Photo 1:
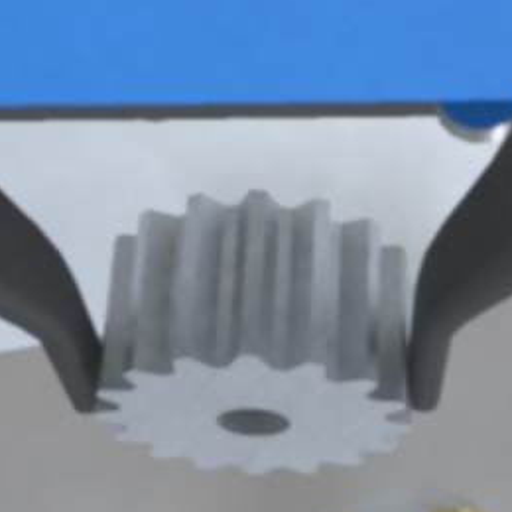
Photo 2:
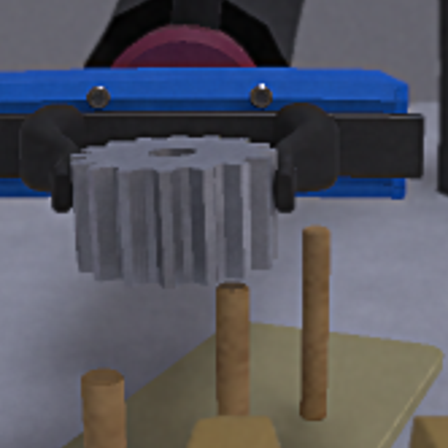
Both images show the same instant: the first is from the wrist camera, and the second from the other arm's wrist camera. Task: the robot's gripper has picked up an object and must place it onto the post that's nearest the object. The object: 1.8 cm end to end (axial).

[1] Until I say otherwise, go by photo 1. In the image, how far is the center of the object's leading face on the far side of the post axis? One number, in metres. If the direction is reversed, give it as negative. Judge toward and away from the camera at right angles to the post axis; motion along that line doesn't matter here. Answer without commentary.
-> 0.0002
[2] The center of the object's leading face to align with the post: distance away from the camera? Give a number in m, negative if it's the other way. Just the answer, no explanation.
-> -0.0002
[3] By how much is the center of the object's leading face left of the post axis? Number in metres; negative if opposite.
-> -0.0138
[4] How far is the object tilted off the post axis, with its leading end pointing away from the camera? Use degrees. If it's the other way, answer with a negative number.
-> -1
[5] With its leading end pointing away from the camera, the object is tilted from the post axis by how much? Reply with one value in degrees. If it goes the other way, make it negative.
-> -1
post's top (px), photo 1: (151, 106)
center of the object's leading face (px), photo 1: (261, 273)
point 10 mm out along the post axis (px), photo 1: (144, 177)
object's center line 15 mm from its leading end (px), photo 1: (254, 397)
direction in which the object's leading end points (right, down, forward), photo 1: [0.03, -0.93, 0.38]
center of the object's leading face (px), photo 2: (177, 259)
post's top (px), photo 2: (101, 374)
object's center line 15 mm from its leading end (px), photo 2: (173, 169)
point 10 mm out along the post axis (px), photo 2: (99, 319)
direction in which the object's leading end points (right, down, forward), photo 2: [0.07, 0.92, 0.38]
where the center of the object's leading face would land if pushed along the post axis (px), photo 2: (180, 378)
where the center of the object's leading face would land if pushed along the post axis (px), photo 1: (268, 118)
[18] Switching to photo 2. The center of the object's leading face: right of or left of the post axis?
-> right
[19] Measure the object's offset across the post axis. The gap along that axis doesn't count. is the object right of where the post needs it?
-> yes
